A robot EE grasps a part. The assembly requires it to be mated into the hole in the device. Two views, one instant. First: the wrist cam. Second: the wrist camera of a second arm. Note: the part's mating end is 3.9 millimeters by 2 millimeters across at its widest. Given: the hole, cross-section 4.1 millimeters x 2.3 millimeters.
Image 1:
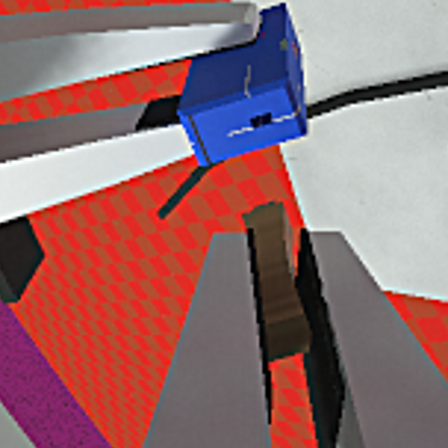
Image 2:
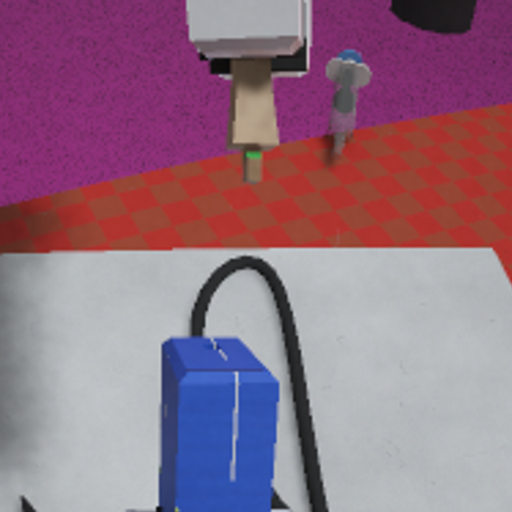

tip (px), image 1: (265, 208)
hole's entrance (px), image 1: (261, 120)
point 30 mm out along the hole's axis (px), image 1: (258, 205)
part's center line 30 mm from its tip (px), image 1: (282, 322)
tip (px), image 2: (251, 182)
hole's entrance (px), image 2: (211, 346)
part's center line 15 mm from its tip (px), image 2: (250, 76)
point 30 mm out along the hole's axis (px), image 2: (216, 132)
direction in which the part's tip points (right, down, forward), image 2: [-0.01, 1.00, 0.07]
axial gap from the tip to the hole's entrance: 23 mm
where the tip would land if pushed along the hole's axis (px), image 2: (246, 347)
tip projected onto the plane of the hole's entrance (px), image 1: (267, 143)
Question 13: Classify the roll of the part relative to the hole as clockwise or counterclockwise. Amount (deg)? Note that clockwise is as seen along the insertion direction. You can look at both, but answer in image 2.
Hard to tell from this view: somewhere between 17.0° clockwise and 17.0° counterclockwise. I'd look again from closer, or from another side.
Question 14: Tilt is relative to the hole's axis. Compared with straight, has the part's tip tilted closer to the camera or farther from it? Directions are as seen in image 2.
Closer to the camera.
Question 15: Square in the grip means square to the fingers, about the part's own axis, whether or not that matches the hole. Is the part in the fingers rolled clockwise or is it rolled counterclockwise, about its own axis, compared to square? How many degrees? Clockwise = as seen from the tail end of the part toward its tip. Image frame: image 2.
Hard to tell from this view: probably between 11.0° counterclockwise and 45.0° counterclockwise. I'd look again from closer, or from another side.
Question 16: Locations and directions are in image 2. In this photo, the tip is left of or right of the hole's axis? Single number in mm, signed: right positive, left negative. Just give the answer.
5
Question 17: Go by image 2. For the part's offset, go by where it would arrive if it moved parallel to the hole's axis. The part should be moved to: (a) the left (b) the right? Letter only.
a
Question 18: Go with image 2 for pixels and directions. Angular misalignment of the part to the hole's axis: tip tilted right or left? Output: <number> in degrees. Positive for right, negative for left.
0.9
